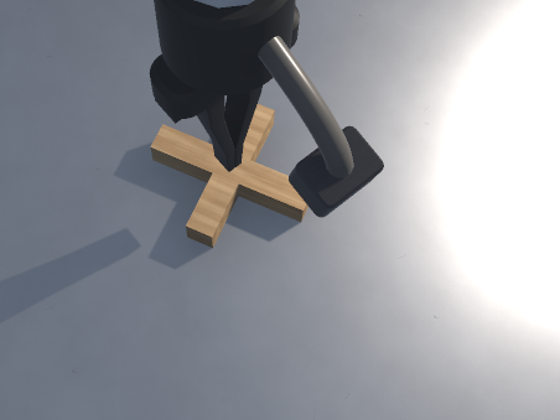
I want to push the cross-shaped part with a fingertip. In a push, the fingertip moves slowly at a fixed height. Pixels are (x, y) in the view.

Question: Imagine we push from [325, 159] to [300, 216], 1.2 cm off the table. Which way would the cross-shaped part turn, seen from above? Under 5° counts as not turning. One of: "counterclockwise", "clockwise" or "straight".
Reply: clockwise
